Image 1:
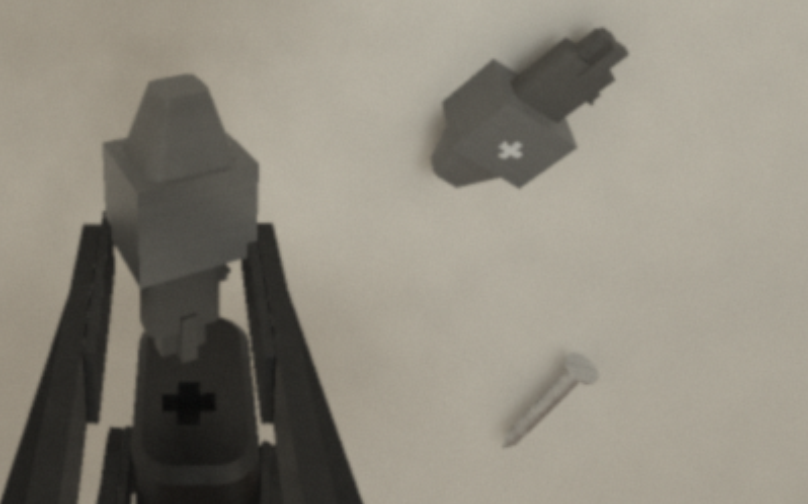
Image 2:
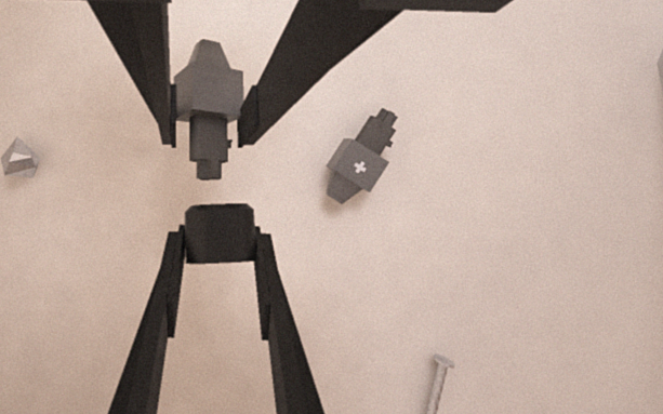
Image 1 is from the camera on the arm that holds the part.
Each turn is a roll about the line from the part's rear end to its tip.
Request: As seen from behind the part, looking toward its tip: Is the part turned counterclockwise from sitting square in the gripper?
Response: yes
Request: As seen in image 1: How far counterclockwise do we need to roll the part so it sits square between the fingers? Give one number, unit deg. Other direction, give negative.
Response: -23
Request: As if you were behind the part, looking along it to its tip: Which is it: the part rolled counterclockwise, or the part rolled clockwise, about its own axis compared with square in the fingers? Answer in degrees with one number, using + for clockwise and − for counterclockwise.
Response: -23
